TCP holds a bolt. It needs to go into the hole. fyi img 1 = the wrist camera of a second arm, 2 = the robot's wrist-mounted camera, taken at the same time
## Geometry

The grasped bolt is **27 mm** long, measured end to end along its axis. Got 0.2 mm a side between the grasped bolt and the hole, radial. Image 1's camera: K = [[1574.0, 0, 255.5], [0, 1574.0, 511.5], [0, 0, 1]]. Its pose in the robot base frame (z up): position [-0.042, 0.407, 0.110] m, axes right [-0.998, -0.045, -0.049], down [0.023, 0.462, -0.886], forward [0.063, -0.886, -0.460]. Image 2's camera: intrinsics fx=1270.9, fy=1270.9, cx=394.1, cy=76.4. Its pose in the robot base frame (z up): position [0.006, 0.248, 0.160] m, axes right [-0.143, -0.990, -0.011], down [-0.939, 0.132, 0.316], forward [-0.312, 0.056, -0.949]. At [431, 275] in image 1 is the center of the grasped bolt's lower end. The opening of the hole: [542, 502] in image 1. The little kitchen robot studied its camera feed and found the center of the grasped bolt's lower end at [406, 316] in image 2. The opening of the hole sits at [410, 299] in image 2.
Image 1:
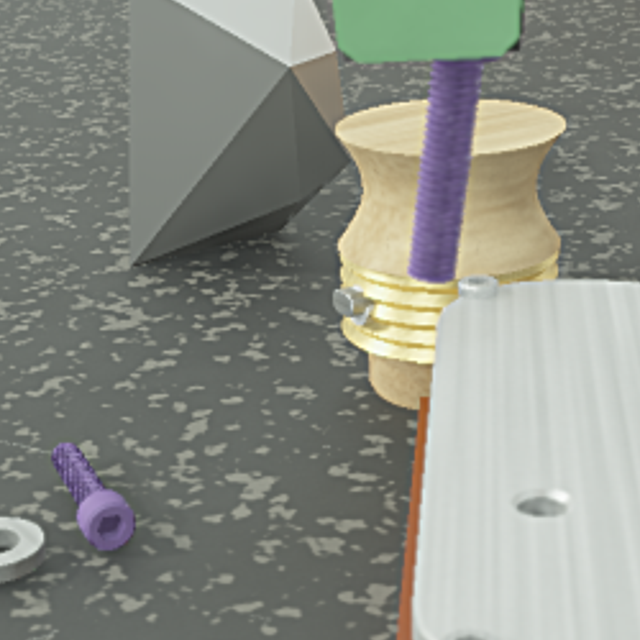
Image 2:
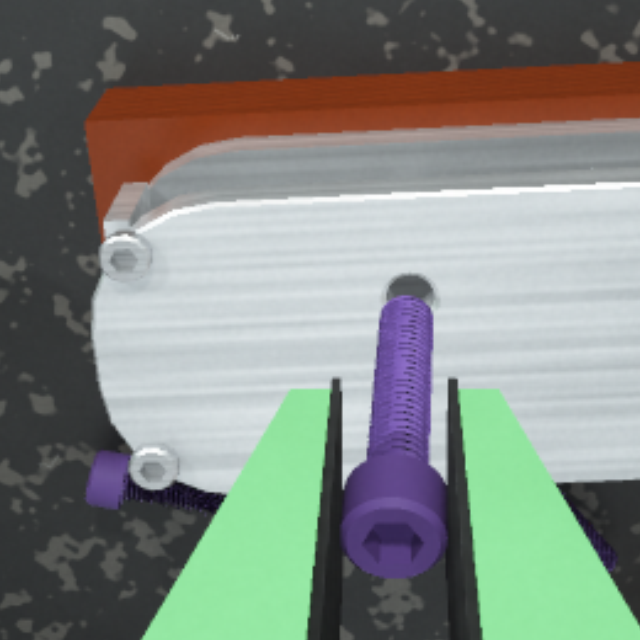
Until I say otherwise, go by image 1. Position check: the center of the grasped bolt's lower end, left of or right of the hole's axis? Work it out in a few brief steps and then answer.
Leading end at [431, 275], hole at [542, 502]
Gap along the axis ≈ 25.2 mm
Pushed straight in, it lands at [430, 499]
Its miss has a component of 112.2 px left
Scale that way ≈ 9.49 px/mm
Offset = 112.2 / 9.49 = 11.8 mm
Final answer: Left
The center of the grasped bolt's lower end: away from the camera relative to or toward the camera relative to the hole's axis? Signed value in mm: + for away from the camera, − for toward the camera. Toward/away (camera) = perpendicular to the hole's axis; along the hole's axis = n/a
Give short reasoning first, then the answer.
Image 1: leading end at [431, 275], hole at [542, 502]
Image 2: leading end at [406, 316], hole at [410, 299]
Let g be the gap along the axis, d the offset away from image 1's camera, and s the offset to the right in image 1
s ≈ -11.8 mm
In image 1 it looks 22.3 mm out along the axis: 0.89 g + 0.46 d + 0.02 s = 22.3
In image 2 it looks -0.3 mm across the axis (right is positive): 1.0 d + 0.05 s = -0.3
Solving: g = 25.2 mm, d = 0.3 mm
Final answer: 0.3
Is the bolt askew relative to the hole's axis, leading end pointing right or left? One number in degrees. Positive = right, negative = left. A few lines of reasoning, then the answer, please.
Leading end at [431, 275]
20 mm back along its center line: [456, 75]
If it were straight, that would be at [431, 72]
The difference has a component of 25.2 px right
At about 10.75 px/mm, that's 25.2 / 10.75 = 2.3 mm
Its tail end leans asin(2.3 / 20) = 7° that way, so its leading end points left
Final answer: -7
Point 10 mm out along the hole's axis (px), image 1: [546, 416]
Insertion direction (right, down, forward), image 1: [0.05, 0.89, 0.46]
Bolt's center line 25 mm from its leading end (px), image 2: [394, 523]
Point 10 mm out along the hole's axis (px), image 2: [410, 345]
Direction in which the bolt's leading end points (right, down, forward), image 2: [0.04, -0.43, 0.90]
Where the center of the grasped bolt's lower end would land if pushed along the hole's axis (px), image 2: [407, 202]
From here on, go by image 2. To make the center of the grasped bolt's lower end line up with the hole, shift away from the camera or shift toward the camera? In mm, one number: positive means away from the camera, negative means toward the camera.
11.8
